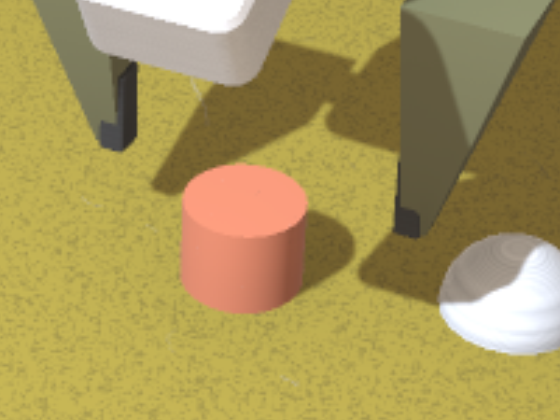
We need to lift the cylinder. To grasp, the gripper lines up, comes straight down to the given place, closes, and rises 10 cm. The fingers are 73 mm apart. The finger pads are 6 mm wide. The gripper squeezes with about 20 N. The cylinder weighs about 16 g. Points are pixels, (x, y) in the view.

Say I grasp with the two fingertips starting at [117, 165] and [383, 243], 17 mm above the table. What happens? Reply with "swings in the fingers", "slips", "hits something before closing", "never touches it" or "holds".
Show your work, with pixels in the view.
Way in: clear.
The fingers overlap it by 6 mm from their tips.
Width at the pads: 29 mm
Once gripped, the pads press on it about 10° from head-on.
Weight: about 16 g
Center of mass: [243, 238], 7 mm horizontally from the middle of where it's gripped
The pads can hold that.
Answer: holds
